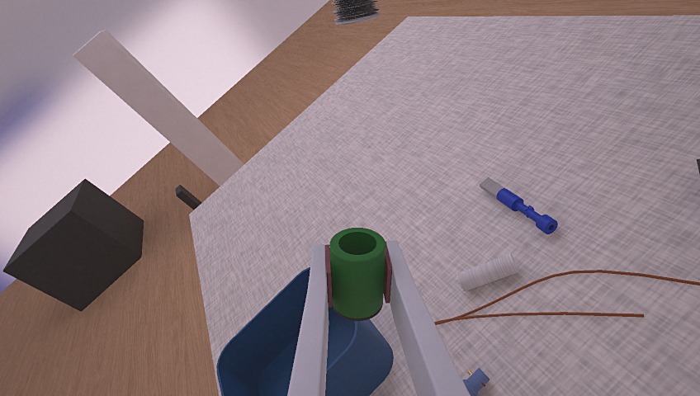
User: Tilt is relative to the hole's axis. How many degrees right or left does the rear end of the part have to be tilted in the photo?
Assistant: 10° right.
